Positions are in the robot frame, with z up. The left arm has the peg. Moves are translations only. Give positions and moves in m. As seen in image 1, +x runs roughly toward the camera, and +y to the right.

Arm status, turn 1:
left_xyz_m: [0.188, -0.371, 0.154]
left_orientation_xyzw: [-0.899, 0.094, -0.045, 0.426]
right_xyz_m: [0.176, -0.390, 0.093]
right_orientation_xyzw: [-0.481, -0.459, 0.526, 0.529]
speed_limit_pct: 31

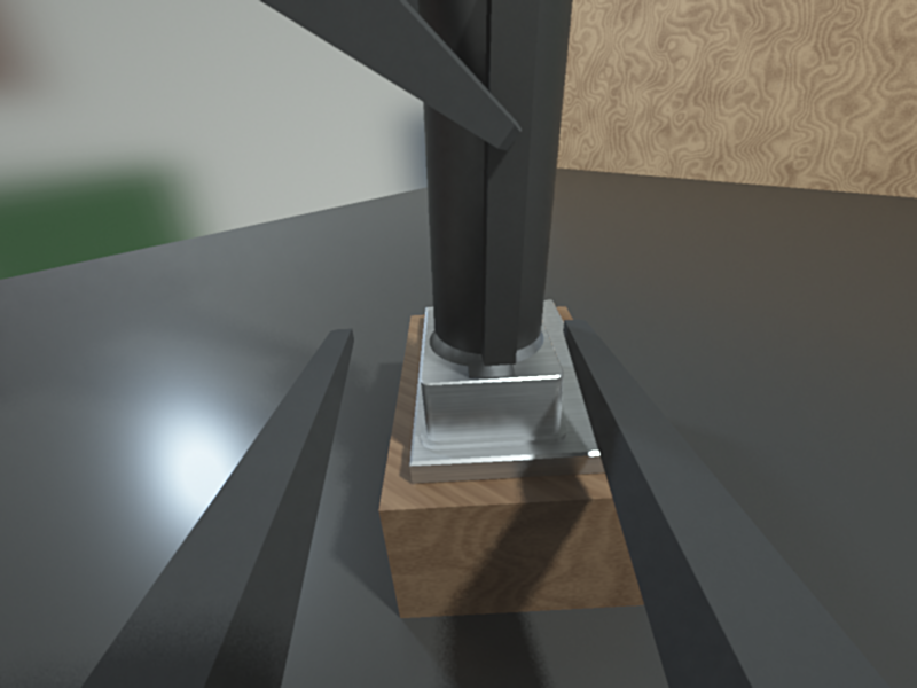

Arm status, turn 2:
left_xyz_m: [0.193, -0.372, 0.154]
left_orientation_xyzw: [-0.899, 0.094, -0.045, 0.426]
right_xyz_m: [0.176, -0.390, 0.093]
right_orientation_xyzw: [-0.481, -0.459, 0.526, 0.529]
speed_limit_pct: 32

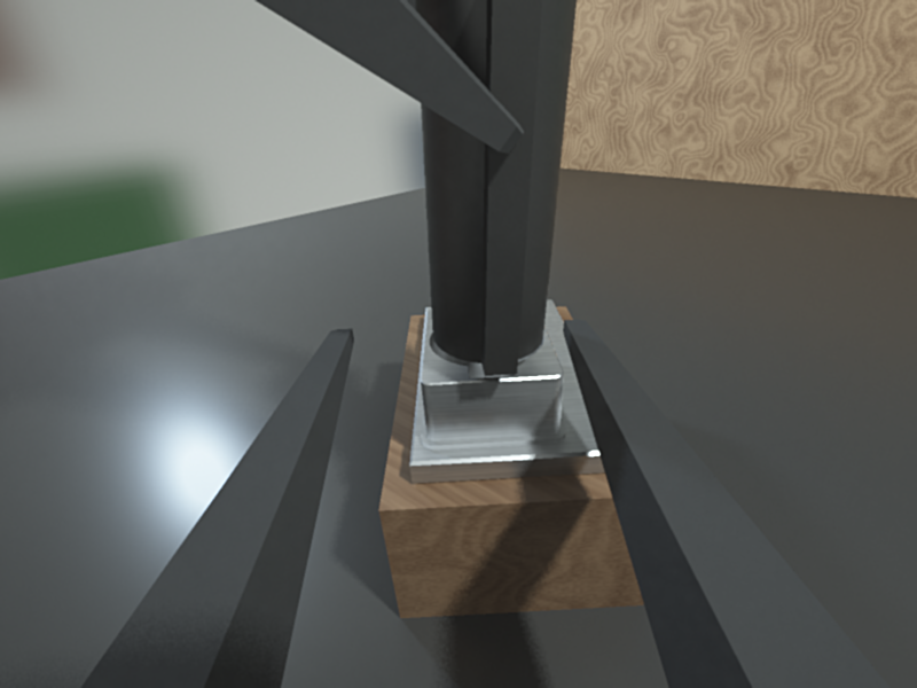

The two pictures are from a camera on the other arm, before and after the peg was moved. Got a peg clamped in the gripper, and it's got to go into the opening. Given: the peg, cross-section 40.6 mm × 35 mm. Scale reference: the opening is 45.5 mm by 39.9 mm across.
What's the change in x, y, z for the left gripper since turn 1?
[0.005, -0.001, 0.000]
